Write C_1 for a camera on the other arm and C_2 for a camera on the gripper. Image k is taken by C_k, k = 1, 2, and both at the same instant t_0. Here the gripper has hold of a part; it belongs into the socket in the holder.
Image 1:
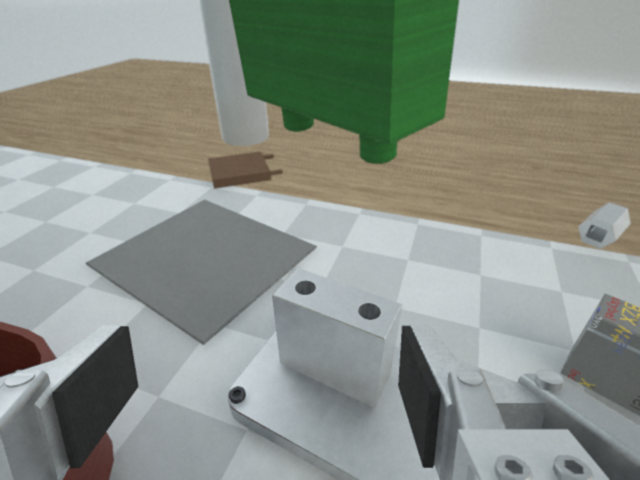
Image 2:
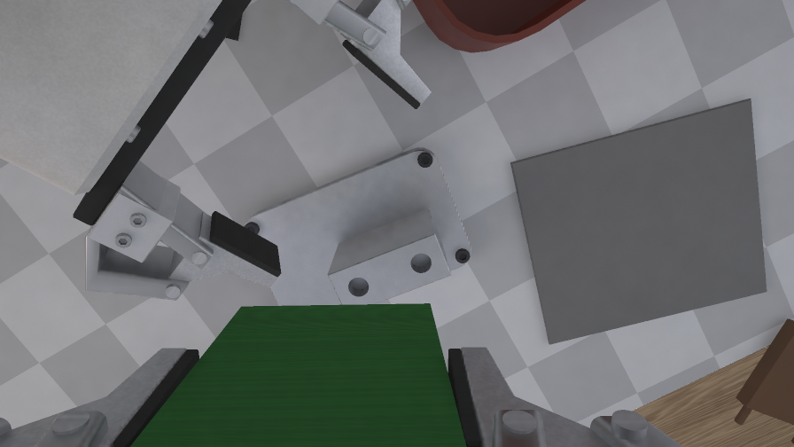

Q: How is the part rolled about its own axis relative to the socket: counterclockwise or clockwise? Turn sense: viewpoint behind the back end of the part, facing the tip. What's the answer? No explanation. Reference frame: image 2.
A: clockwise
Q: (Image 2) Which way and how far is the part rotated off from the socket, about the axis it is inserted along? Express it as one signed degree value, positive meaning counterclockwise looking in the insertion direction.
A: -22°
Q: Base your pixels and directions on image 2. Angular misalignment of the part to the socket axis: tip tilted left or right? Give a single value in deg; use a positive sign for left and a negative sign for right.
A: +1
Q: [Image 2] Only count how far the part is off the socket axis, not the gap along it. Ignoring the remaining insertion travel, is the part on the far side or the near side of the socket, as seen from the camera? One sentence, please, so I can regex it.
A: It is on the near side.
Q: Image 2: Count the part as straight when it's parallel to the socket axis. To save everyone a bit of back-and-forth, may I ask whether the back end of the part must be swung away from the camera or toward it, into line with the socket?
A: Away
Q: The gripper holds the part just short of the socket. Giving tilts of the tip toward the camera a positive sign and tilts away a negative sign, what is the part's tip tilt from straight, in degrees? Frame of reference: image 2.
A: -4°
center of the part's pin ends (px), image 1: [334, 140]
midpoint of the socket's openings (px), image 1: [336, 299]
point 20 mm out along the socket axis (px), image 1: [337, 257]
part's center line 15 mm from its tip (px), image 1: [330, 71]
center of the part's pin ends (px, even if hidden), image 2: [339, 322]
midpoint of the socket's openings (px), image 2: [389, 275]
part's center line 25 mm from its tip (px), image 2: [330, 365]
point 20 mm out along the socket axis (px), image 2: [389, 295]
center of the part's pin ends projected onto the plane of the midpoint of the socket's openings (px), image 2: [358, 244]
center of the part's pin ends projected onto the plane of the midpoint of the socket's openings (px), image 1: [332, 336]
